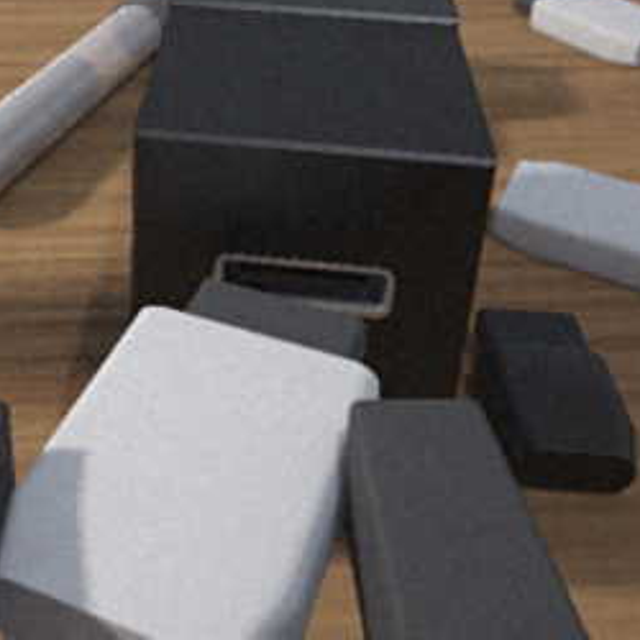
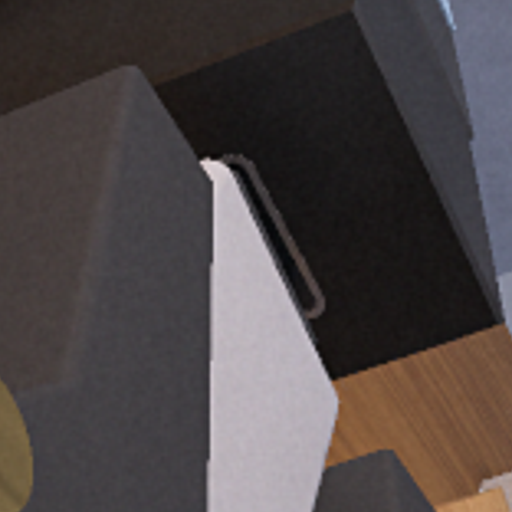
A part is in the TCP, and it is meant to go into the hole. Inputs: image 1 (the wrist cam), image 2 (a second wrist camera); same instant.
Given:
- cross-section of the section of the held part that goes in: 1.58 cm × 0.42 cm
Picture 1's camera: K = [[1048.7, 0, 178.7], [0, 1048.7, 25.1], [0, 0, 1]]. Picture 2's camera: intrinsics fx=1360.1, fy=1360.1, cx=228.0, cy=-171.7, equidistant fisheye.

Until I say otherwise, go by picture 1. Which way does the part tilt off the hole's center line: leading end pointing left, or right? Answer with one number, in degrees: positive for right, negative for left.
17
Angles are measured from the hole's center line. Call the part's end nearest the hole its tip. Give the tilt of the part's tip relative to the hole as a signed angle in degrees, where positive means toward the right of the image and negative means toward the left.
+17°
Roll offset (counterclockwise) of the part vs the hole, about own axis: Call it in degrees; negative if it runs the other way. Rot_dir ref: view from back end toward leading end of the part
2
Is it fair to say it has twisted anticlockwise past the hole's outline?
Yes
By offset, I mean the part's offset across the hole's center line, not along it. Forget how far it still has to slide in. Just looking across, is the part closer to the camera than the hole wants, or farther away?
closer
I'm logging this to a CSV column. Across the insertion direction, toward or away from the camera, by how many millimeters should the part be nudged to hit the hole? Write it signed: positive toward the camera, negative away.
-1.0
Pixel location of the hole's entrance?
(302, 286)
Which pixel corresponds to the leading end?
(283, 314)
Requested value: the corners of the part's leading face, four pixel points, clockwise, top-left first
(205, 275), (368, 318), (365, 355), (205, 310)
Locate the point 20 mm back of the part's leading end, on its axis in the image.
(202, 471)
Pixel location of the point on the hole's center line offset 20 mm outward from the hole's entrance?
(301, 440)
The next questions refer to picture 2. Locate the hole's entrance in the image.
(255, 245)
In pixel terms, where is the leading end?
(253, 266)
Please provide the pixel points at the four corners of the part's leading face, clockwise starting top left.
(187, 185), (236, 166), (319, 343), (270, 360)
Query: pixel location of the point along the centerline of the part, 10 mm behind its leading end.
(230, 315)
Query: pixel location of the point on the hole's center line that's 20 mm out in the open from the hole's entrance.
(245, 409)
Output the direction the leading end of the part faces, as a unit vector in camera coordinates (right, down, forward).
[0.18, -0.05, 0.98]
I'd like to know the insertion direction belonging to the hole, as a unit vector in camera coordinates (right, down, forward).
[0.05, -0.30, 0.95]
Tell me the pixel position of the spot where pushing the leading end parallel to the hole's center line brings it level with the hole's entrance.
(256, 225)
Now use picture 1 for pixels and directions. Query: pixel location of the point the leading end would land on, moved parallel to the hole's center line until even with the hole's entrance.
(285, 277)
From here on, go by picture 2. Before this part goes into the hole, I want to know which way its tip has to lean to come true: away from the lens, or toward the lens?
Toward the lens
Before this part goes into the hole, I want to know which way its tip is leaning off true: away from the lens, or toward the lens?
Away from the lens
